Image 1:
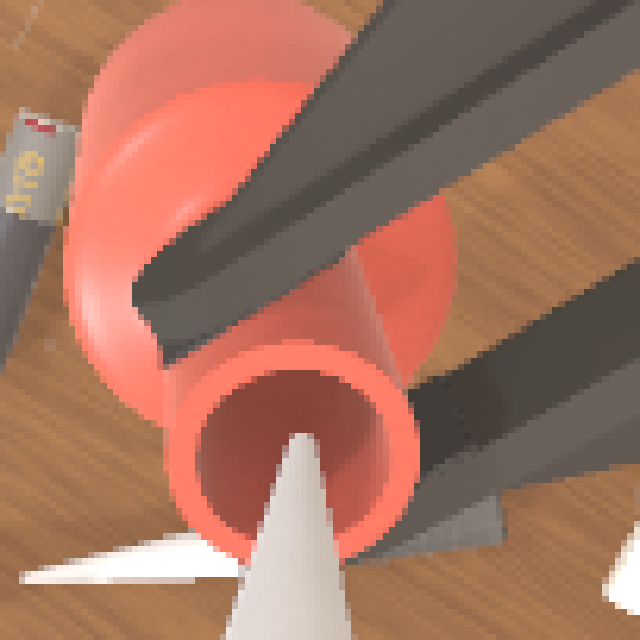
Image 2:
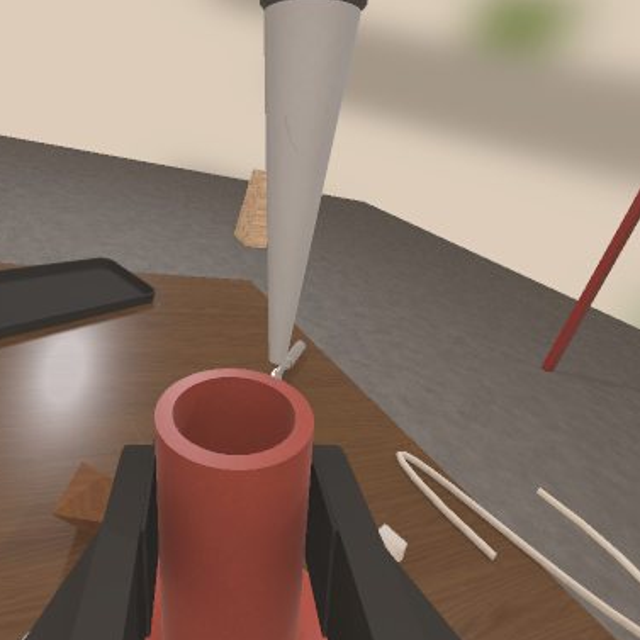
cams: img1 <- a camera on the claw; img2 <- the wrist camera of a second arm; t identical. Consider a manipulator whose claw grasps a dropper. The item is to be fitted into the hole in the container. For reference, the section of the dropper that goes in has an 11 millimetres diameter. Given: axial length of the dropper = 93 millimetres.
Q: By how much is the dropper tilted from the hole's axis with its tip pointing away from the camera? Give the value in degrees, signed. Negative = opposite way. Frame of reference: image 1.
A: 1
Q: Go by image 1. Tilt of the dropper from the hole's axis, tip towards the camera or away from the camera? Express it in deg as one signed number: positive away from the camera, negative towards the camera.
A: 1
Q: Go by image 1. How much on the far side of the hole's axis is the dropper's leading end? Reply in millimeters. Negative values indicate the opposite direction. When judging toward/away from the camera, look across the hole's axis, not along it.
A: -6.3
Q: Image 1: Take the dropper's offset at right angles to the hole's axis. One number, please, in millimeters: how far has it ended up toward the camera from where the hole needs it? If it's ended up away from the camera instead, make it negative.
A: +6.3 mm
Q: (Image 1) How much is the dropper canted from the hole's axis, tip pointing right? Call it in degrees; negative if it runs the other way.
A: 6
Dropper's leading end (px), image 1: x=302, y=445
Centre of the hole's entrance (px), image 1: x=293, y=459
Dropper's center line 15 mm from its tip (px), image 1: x=296, y=530
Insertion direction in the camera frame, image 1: [0.01, -0.36, 0.93]
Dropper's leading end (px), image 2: x=277, y=360
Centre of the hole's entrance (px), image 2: x=233, y=411
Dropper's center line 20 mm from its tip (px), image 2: x=292, y=210
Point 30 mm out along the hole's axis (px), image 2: x=237, y=208
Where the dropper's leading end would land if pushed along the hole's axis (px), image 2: x=274, y=426
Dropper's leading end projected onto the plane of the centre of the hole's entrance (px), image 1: x=292, y=395
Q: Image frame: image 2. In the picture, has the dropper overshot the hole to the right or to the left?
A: It has overshot to the right.
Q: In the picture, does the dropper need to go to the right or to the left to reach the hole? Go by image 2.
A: It needs to go to the left.
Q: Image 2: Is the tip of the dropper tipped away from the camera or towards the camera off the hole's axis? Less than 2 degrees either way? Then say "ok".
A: Towards
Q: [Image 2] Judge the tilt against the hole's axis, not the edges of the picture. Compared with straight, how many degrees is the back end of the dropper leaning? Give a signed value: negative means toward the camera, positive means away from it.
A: +6°
